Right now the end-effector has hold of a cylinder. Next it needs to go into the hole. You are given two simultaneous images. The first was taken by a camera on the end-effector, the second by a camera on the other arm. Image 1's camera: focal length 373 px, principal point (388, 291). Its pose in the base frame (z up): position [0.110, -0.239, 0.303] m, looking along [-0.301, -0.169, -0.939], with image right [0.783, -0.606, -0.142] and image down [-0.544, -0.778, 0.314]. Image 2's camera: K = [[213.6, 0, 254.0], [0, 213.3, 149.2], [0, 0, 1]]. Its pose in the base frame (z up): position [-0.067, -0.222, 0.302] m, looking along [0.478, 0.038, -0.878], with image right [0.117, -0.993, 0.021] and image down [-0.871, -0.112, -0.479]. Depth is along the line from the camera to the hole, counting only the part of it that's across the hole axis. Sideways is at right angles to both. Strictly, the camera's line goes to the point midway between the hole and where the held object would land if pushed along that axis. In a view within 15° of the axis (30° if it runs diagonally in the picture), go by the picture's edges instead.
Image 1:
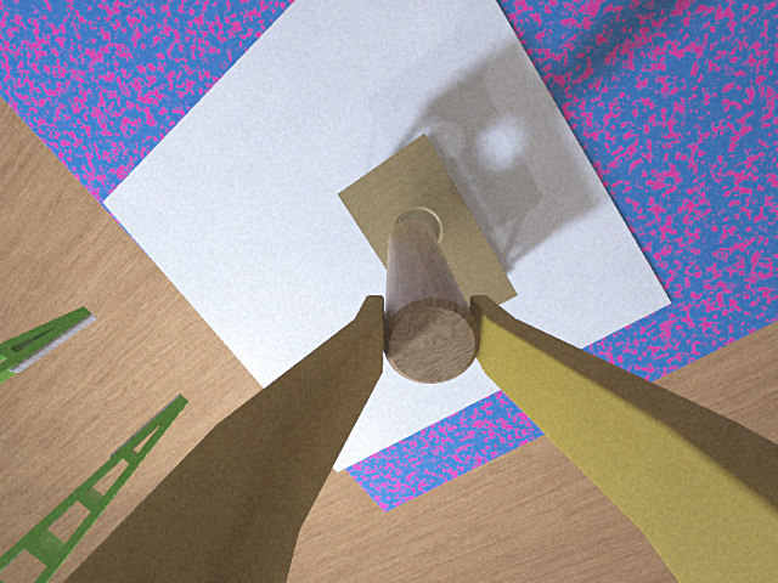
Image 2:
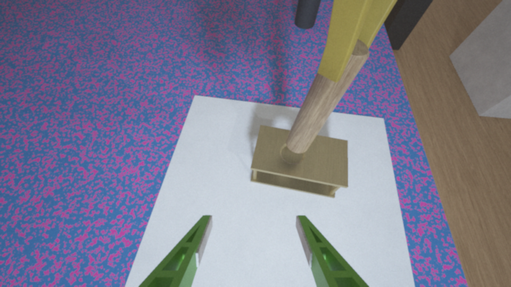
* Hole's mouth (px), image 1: (418, 231)
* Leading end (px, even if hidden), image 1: (411, 241)
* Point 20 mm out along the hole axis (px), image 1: (415, 237)
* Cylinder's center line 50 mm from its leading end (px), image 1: (416, 265)
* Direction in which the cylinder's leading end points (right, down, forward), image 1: [0.01, -0.36, 0.93]
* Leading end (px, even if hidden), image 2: (296, 144)
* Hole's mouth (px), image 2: (292, 152)
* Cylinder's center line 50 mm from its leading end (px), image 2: (311, 117)
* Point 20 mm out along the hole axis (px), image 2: (295, 145)
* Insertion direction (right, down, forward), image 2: [-0.02, 0.48, 0.88]
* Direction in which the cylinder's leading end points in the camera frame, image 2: [-0.14, 0.53, 0.84]
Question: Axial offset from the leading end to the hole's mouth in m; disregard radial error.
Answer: Unclear from this far: roughly 0.006 to 0.036 m. A closer look would settle it.
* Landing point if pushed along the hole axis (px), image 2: (292, 154)
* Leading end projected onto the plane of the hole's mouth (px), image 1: (415, 234)
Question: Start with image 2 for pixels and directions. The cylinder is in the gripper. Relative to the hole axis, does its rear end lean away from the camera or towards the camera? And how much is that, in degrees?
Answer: Away, 6°
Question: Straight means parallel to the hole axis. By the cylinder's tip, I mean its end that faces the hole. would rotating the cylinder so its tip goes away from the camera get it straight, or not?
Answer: yes
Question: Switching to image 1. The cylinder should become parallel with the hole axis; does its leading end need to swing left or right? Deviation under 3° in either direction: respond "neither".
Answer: Right
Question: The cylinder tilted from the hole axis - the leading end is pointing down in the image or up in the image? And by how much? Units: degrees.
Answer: Up, 2°
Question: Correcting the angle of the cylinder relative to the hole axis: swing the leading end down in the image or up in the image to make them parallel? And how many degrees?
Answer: Down, 2°
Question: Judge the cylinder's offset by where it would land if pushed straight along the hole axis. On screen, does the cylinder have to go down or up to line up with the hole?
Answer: Up
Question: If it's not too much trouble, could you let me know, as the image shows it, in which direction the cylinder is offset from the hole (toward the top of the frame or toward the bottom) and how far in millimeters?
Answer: Toward the bottom of the frame, 2 mm
